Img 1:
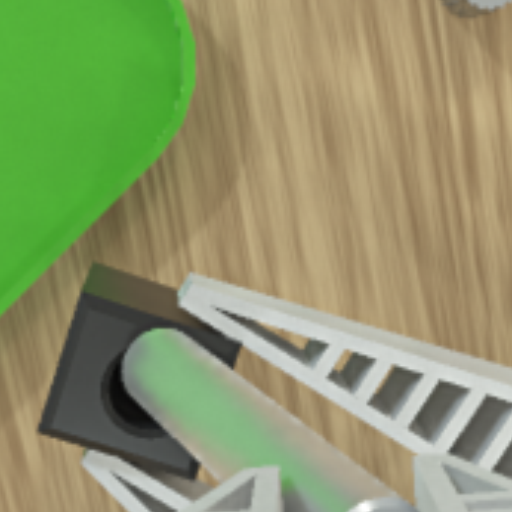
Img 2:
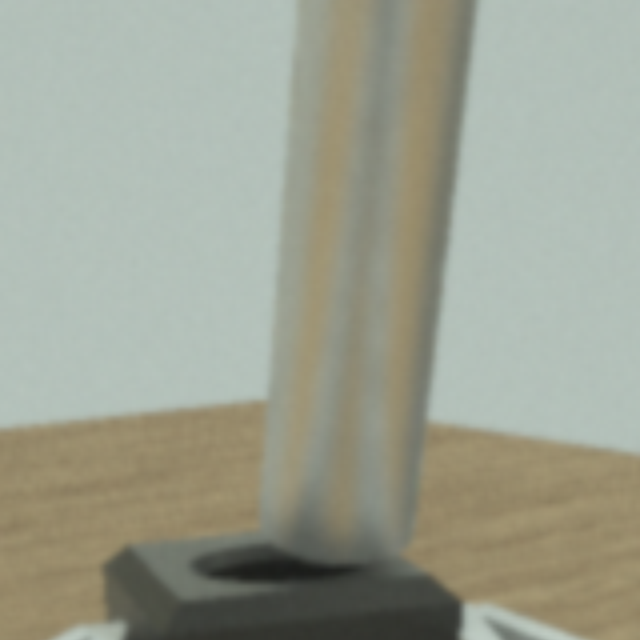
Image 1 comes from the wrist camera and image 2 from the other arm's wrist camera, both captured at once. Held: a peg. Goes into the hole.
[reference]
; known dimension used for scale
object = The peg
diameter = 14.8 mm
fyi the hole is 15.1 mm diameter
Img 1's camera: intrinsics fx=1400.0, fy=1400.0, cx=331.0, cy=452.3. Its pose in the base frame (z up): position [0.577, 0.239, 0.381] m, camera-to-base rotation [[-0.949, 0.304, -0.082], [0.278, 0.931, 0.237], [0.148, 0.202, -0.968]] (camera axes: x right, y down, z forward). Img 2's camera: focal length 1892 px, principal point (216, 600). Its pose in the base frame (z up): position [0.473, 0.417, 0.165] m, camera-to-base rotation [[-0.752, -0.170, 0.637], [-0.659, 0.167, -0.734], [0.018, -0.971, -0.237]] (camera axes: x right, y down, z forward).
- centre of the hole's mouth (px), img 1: (149, 391)
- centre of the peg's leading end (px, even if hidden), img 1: (160, 366)
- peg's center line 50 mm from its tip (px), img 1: (262, 453)
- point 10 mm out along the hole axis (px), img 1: (149, 404)
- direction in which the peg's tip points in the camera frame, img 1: [-0.41, -0.31, 0.86]
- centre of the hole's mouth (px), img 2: (280, 561)
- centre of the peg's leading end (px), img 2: (335, 533)
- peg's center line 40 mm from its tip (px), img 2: (375, 119)
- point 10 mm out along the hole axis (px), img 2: (275, 457)
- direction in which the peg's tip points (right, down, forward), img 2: [-0.05, 0.85, 0.52]
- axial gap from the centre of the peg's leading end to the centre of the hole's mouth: 2.2 mm
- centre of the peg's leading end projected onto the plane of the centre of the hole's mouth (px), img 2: (336, 556)
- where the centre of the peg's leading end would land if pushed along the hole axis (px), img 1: (160, 364)
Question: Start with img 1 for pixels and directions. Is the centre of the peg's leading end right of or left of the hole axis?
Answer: right
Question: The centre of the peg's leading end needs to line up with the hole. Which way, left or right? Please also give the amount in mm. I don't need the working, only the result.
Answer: left, 2.1 mm
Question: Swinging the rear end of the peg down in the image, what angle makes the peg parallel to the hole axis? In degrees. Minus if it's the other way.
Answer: -4
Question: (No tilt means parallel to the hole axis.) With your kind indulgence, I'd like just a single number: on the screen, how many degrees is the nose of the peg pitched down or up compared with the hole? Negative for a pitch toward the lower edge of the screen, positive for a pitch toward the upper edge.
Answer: +4°
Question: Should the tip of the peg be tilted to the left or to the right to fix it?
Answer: The tip should be tilted to the right.
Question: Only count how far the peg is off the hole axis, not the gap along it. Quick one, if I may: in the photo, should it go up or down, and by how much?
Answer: Down, 5.0 mm
